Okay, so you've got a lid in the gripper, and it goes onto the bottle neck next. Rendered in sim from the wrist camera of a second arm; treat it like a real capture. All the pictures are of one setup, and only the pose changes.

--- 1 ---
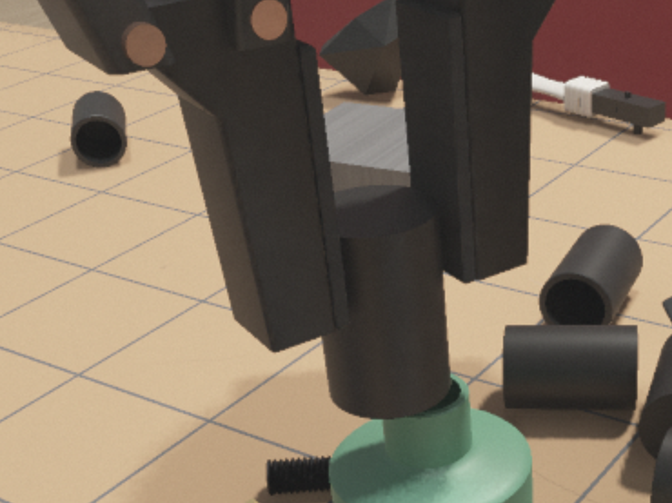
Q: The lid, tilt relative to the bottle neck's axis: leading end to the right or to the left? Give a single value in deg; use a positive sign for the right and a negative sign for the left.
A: 0

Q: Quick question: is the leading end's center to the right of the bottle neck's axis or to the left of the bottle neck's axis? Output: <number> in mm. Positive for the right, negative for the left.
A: -5.3

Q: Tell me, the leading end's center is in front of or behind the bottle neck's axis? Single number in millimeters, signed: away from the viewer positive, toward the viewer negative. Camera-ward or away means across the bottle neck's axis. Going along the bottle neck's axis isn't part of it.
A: -0.5

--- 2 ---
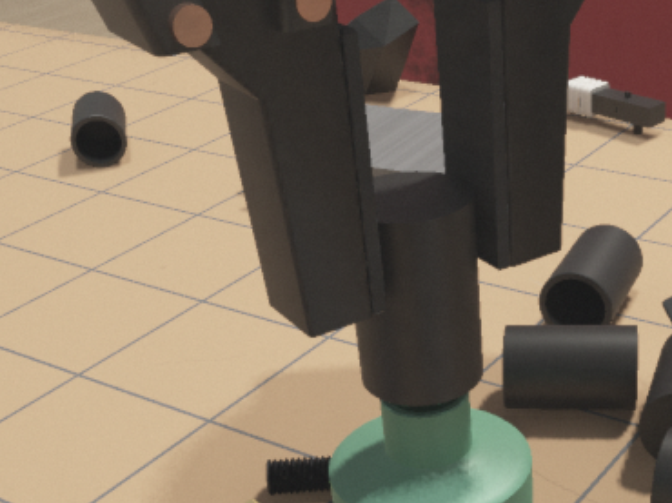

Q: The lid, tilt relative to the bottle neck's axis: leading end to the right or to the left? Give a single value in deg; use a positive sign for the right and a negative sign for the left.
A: 0

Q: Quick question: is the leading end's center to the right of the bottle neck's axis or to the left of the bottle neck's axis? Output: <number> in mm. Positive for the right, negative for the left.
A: 0.0

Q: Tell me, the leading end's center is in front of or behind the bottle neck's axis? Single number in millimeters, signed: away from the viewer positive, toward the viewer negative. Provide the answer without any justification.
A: 0.0

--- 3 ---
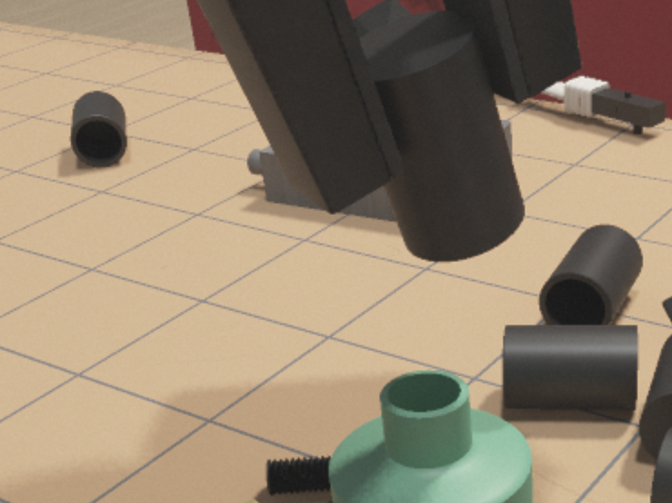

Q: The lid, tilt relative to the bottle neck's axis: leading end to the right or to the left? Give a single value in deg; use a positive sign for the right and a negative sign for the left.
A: +13

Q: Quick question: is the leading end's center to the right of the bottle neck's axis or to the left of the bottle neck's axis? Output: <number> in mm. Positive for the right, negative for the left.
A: +8.3

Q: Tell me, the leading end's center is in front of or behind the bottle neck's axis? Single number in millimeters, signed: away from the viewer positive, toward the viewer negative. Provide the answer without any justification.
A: +8.1

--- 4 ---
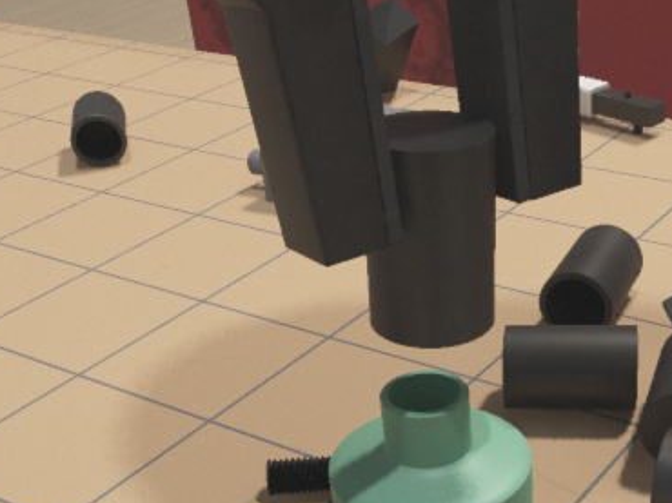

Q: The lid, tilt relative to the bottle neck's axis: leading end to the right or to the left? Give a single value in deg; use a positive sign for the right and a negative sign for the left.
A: -3

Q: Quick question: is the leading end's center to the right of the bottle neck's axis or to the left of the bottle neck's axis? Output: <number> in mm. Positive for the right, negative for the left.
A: +2.2

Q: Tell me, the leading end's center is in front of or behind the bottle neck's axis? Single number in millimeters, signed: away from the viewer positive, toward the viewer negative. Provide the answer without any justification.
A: +1.3

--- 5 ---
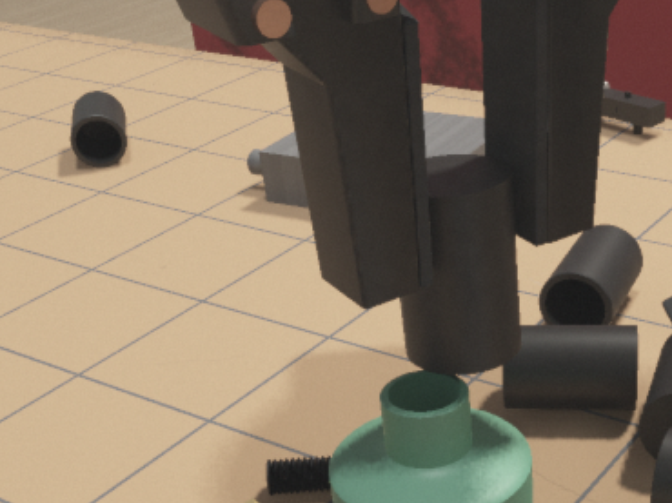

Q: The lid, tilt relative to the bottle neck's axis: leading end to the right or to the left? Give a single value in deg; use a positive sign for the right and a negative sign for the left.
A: +1

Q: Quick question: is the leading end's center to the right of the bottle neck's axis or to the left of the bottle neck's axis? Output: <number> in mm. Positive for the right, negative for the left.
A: +7.0

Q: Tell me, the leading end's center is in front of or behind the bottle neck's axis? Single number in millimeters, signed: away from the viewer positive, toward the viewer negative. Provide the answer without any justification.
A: +10.5

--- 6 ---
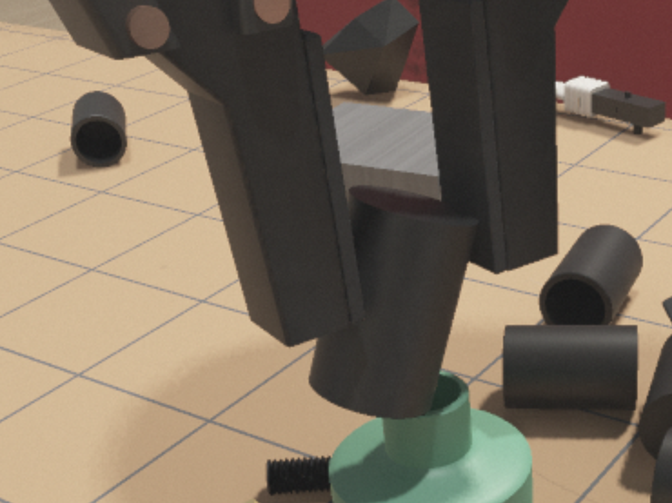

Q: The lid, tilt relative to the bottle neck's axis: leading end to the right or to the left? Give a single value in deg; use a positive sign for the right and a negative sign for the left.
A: -18

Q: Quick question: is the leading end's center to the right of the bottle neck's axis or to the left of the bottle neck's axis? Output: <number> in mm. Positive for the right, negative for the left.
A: -8.6

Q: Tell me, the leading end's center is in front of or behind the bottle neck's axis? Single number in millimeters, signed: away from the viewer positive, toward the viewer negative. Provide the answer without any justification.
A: -4.6

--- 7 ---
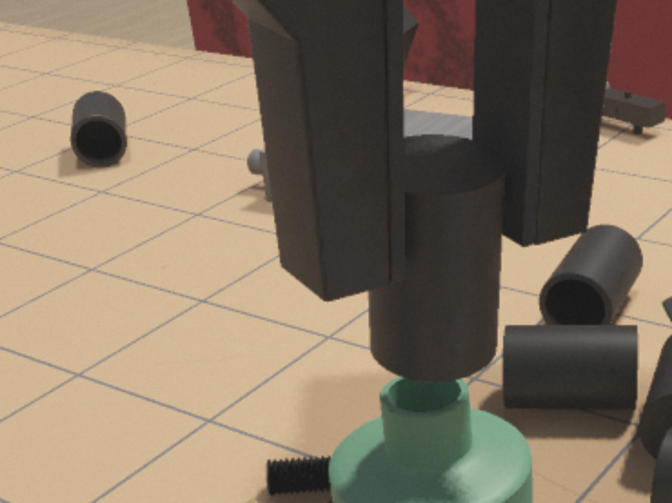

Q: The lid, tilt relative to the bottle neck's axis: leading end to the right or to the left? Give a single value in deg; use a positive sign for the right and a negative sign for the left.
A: -4

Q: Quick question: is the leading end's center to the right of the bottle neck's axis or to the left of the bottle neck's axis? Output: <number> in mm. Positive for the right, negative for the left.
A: +2.0

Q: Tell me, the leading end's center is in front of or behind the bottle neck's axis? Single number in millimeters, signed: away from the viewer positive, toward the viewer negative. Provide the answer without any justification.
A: -3.9
